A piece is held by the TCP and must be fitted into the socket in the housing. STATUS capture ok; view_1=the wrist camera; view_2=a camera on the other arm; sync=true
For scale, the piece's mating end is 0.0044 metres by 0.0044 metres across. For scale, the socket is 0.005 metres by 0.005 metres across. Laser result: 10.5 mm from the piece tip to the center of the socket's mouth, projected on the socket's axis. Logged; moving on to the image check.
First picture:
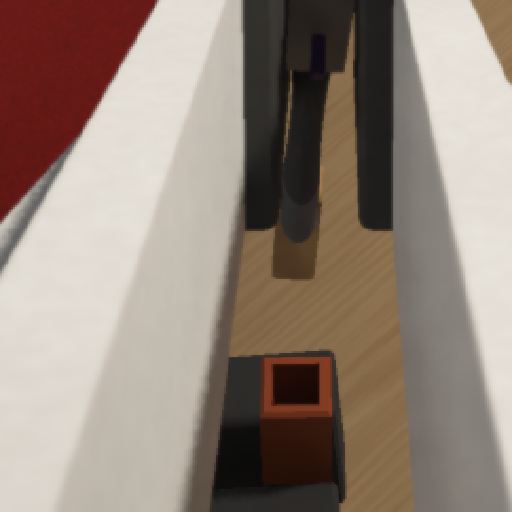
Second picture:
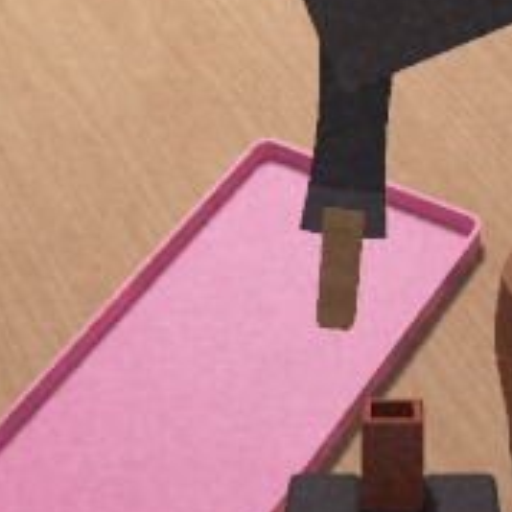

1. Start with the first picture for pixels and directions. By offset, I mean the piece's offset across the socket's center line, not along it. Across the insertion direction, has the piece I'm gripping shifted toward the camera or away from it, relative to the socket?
It has shifted away from the camera.

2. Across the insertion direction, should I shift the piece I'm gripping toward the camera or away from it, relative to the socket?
I should shift it toward the camera.

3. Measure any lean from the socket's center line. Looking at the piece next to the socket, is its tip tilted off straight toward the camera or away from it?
Its tip is tilted off away from the camera.

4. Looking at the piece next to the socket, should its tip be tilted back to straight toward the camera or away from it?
Its tip should be tilted back toward the camera.

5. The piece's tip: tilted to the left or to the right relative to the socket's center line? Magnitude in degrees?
4° left

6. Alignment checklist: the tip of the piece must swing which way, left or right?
right
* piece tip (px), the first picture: [292, 265]
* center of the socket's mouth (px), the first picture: [295, 384]
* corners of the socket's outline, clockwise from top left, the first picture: [272, 364], [319, 363], [319, 404], [271, 405]
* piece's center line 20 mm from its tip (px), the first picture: [304, 139]
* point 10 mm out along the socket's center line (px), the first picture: [294, 320]
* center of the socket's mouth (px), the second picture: [392, 409]
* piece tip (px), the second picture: [335, 325]
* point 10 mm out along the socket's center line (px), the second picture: [392, 329]
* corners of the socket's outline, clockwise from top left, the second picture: [371, 400], [413, 400], [413, 417], [371, 417]
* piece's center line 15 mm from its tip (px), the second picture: [346, 192]
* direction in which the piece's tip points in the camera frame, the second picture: [-0.10, 0.91, 0.40]
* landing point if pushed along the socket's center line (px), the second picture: [337, 409]
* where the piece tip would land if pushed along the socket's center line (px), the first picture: [294, 332]

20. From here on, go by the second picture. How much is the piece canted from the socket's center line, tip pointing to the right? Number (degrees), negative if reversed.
-6

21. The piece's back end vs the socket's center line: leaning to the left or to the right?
right

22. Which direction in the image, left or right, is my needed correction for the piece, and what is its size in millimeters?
Right, 7 mm

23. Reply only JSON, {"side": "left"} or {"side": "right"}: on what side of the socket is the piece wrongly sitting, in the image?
{"side": "left"}
